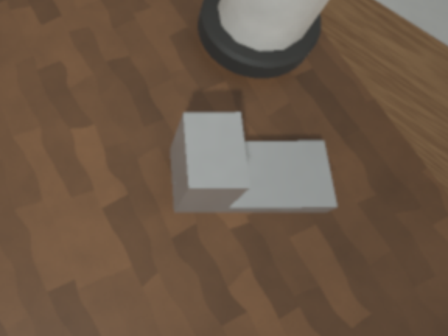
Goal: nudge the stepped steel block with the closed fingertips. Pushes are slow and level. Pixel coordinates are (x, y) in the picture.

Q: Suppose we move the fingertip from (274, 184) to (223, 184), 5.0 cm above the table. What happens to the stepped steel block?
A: It slides, and turns clockwise by about 20° (seen from above).

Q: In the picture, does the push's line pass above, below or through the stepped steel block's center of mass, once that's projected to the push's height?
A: Below it
